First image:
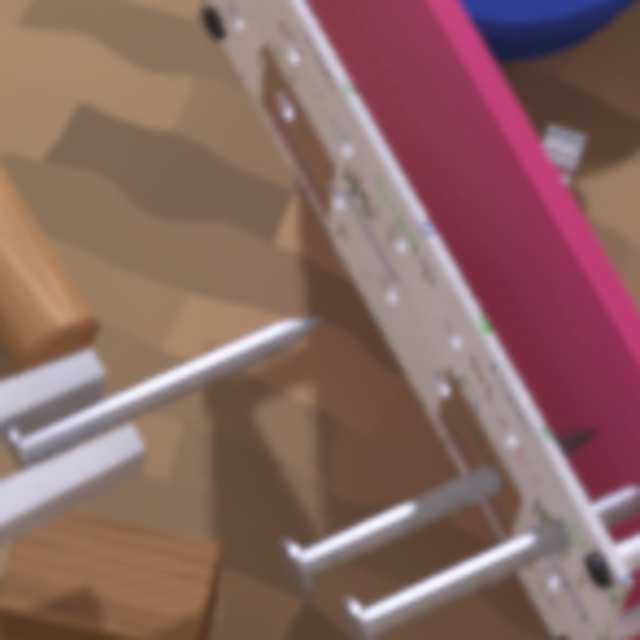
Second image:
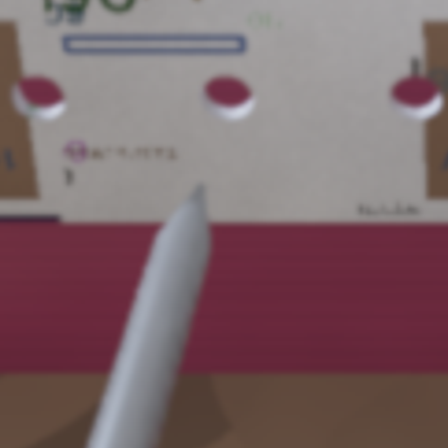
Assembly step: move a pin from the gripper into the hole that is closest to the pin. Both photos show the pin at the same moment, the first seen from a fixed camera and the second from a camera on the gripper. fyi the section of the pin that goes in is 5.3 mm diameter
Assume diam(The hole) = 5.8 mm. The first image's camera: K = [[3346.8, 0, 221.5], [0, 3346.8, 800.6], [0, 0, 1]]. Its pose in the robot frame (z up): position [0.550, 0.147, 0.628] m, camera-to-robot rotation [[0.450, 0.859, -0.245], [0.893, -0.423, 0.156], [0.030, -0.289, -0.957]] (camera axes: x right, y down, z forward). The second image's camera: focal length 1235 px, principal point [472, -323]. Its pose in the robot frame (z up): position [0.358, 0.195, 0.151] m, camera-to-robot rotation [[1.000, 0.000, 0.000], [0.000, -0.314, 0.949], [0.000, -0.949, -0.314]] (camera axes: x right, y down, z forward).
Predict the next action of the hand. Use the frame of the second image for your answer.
It's lined up and straight, so guide it straight in.
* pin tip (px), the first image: [321, 318]
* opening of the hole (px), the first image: [387, 288]
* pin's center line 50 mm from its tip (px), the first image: [77, 428]
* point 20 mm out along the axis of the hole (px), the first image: [291, 331]
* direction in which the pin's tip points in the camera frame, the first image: [0.89, -0.42, 0.15]
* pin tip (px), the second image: [201, 186]
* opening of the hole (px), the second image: [226, 97]
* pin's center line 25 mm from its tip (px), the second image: [136, 402]
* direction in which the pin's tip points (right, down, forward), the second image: [0.00, -0.32, 0.95]
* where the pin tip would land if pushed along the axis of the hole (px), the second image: [226, 98]
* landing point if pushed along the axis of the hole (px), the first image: [387, 288]
